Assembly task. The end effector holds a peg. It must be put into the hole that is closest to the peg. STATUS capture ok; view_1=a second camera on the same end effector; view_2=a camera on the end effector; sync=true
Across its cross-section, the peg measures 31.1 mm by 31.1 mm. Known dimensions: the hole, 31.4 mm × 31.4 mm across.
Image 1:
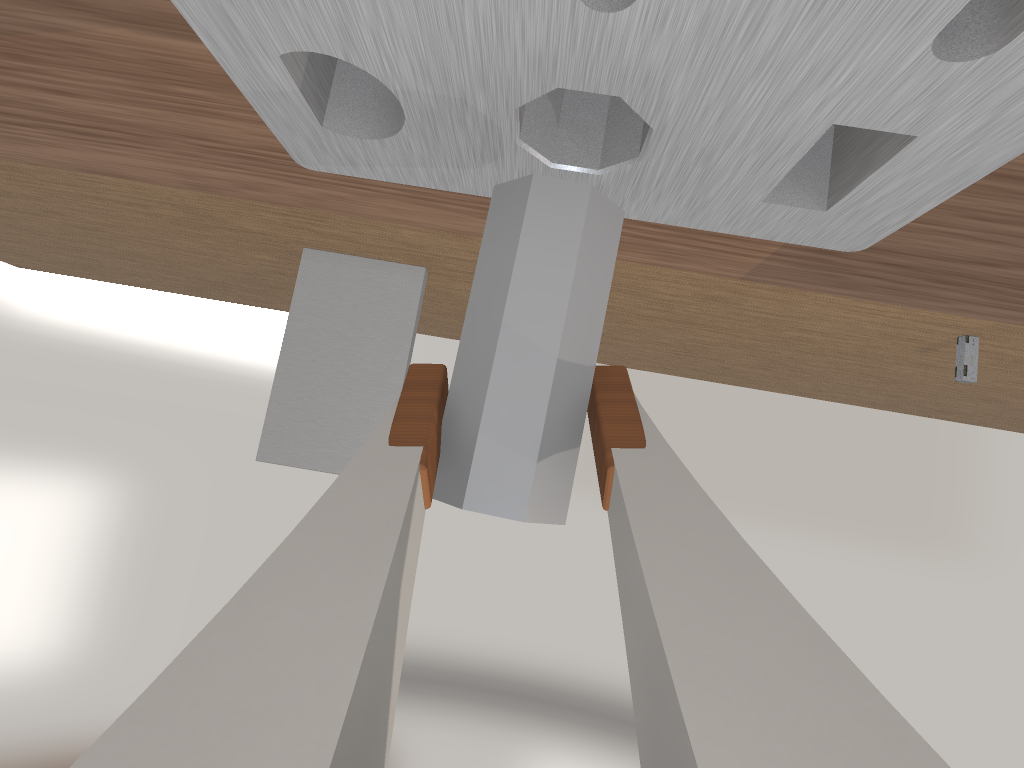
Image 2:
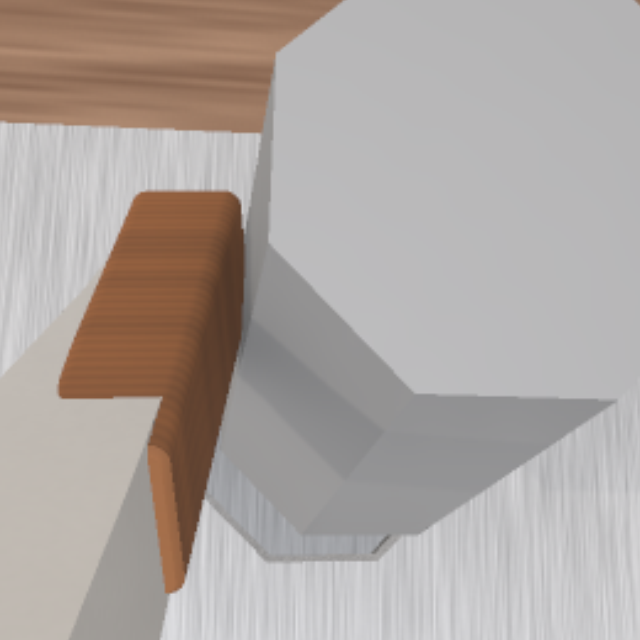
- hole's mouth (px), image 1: (580, 136)
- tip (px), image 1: (557, 210)
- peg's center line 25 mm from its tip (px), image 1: (537, 308)
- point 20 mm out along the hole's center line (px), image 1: (568, 211)
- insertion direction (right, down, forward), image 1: [0.16, -0.98, 0.13]
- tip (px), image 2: (361, 396)
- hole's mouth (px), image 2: (324, 427)
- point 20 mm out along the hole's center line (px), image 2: (337, 397)
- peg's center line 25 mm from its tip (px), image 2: (396, 342)
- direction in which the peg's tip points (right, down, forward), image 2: [-0.22, 0.34, 0.91]
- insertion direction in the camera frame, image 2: [-0.19, 0.32, 0.93]
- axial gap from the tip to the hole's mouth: 0.0200 m
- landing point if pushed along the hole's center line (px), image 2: (346, 426)
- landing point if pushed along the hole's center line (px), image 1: (569, 135)

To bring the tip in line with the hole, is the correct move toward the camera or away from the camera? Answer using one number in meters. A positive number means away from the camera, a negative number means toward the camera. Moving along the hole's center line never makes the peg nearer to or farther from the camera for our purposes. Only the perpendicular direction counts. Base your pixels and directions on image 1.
-0.0001

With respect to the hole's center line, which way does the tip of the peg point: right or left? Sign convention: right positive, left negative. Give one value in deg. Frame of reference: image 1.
+2

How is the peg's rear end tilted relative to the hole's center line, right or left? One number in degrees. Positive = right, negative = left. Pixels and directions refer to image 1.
-2

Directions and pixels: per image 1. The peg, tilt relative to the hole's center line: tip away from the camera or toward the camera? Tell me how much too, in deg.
1° toward

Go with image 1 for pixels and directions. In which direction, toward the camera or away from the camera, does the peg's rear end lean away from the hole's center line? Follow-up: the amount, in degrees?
1° away

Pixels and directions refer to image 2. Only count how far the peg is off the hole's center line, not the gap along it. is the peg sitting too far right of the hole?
yes
